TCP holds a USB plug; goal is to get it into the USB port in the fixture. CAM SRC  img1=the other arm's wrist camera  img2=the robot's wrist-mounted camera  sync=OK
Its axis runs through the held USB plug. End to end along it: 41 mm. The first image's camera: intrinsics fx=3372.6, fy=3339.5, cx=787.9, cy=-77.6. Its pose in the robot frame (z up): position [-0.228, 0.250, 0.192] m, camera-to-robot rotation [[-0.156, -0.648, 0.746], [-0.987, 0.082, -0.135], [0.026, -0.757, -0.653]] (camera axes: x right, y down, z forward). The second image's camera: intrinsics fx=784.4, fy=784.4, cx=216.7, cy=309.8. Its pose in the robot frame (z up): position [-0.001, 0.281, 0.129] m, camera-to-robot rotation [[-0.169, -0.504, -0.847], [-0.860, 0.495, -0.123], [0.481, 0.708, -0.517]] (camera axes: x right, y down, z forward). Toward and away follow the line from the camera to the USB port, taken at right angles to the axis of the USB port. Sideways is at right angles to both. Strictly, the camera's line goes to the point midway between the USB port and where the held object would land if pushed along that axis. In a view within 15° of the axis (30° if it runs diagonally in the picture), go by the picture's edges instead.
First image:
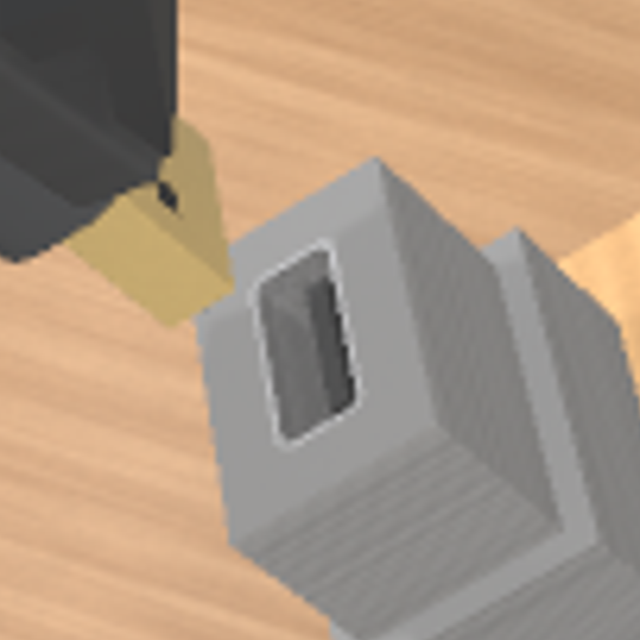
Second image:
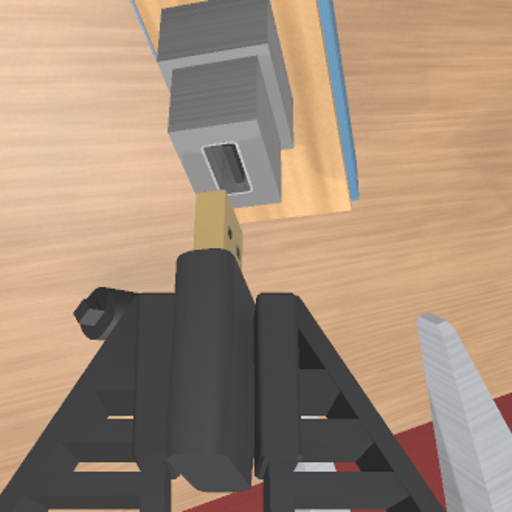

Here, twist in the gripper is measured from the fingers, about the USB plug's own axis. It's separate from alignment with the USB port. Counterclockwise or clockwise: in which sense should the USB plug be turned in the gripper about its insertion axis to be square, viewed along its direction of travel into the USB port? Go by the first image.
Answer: Clockwise
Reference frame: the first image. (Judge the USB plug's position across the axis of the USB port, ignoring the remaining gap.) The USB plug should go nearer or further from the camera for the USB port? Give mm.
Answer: Nearer, 2.0 mm.
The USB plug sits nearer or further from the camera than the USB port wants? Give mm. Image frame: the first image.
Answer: Further, 2.0 mm.
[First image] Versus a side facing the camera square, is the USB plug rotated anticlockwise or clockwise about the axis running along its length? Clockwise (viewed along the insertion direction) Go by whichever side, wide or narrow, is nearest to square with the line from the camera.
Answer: clockwise
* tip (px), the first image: [191, 235]
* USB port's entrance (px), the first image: [305, 343]
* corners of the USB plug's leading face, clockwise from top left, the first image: [147, 180], [211, 141], [237, 292], [170, 333]
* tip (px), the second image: [220, 213]
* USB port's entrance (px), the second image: [227, 169]
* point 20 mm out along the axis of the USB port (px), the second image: [224, 276]
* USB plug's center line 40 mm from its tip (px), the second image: [211, 468]
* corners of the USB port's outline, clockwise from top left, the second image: [202, 147], [234, 142], [251, 190], [221, 194]
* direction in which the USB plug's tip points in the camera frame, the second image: [0.03, -0.88, 0.47]
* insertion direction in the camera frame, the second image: [0.03, -0.88, 0.47]
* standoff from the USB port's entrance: 9.8 mm
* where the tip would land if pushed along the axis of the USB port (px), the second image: [222, 162]
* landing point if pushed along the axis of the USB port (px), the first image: [294, 321]
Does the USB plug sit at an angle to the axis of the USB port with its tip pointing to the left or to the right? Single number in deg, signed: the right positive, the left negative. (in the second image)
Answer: 0
